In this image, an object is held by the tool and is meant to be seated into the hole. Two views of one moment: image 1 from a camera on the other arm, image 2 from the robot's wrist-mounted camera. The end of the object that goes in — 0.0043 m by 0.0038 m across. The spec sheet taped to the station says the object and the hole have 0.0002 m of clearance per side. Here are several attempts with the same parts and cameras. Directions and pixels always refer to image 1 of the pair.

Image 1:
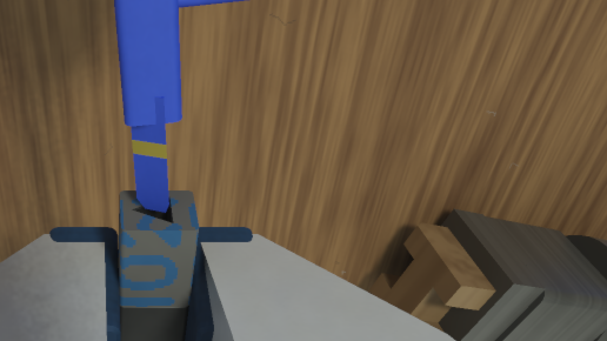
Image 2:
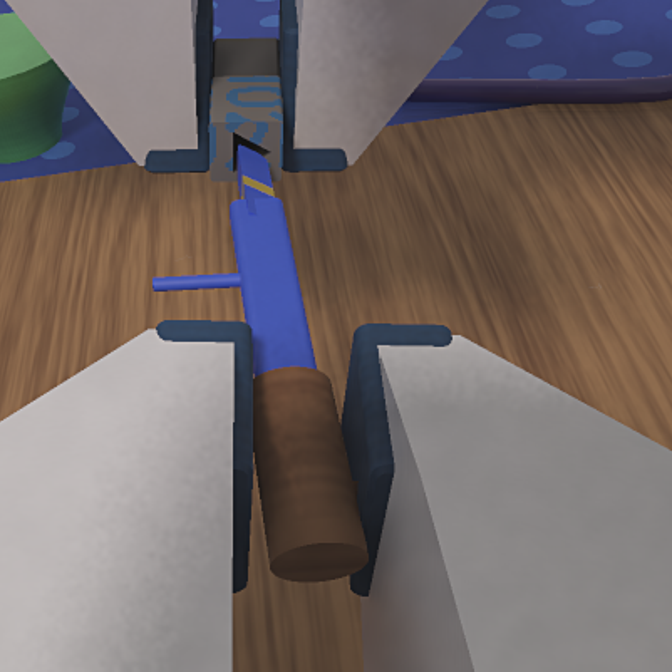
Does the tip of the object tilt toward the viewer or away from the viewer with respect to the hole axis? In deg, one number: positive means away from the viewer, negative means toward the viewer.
-5
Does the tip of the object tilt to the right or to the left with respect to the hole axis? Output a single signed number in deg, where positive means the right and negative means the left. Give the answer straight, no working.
+7
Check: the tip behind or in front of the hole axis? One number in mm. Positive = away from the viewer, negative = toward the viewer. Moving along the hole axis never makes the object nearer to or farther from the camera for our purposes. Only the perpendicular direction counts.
0
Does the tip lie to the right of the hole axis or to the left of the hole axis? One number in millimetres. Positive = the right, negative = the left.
0
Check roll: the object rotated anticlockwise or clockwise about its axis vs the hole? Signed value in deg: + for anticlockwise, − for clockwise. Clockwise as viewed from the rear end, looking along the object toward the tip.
-1
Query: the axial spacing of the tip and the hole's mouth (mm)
0 mm

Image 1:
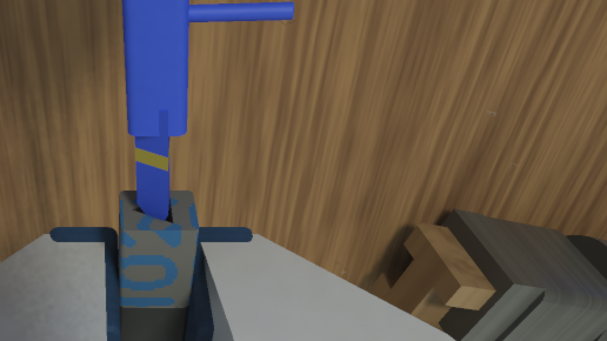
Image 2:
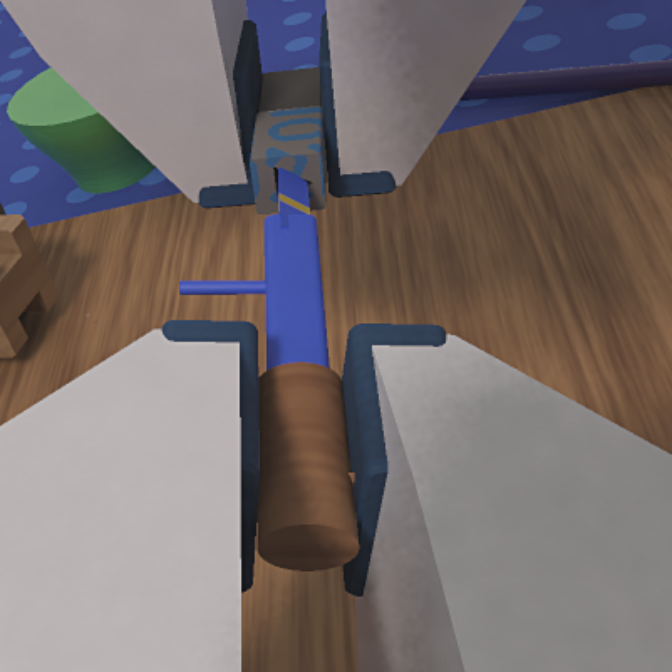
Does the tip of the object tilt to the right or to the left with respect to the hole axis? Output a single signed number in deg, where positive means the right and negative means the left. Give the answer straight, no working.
+4
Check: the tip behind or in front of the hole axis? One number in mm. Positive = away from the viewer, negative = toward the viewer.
-1
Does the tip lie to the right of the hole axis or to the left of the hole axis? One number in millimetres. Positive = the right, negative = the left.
0
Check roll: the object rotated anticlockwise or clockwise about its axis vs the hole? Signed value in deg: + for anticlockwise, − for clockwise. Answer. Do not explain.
-7
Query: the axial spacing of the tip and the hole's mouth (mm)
0 mm

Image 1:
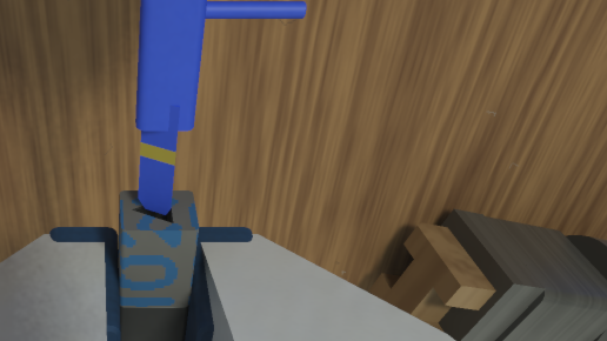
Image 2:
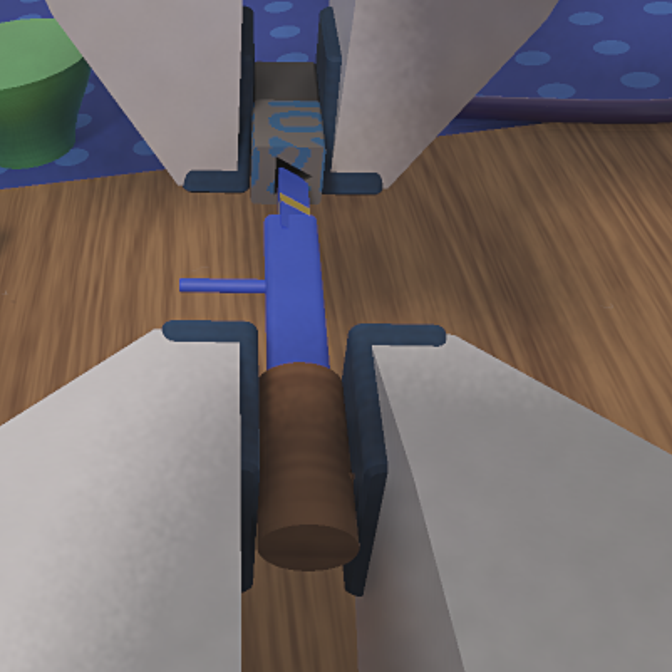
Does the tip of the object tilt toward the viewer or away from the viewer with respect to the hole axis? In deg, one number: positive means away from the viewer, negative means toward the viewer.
0
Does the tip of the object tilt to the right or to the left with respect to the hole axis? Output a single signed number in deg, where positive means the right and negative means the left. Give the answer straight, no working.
0
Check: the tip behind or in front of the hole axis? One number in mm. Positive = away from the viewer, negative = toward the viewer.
0
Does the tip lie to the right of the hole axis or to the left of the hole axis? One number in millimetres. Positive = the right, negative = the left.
0
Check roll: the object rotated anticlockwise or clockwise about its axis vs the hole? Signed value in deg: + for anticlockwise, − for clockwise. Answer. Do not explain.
0
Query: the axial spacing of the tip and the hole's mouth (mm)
0 mm

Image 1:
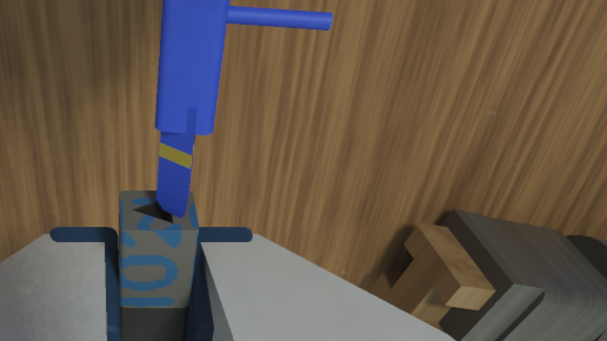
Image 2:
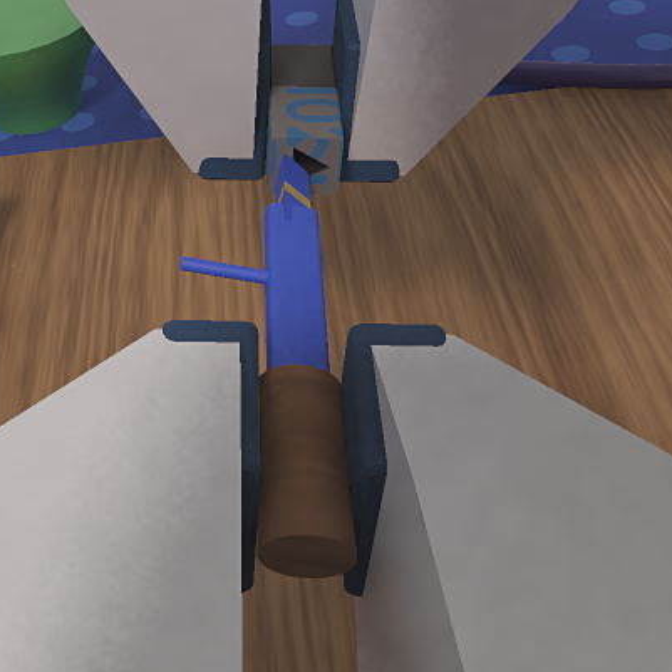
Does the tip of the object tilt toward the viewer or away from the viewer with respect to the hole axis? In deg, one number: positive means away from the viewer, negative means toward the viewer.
0
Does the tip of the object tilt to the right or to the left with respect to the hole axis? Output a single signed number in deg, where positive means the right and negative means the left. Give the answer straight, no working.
0
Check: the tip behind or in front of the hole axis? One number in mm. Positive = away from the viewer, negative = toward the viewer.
0
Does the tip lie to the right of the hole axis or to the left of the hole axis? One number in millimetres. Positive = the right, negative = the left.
+2
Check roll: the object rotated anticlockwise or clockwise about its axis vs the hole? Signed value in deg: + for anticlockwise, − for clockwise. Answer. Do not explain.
-11
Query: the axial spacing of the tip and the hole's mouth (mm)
0 mm

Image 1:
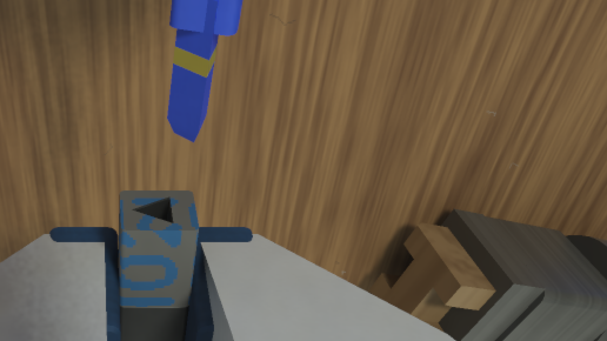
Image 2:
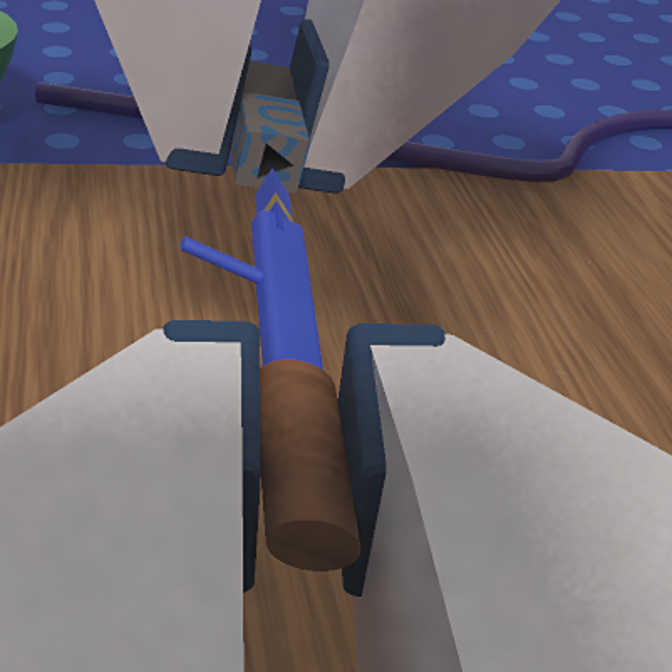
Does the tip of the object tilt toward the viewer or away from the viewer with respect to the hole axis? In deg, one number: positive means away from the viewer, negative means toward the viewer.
-2
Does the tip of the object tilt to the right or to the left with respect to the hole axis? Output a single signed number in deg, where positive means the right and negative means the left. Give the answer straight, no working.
-2
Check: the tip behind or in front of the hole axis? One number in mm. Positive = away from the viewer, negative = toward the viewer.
-3
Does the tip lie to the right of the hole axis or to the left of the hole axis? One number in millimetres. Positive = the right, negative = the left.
+3
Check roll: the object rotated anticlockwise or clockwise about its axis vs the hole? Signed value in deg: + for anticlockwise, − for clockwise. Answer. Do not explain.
-17
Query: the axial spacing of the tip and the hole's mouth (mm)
12 mm
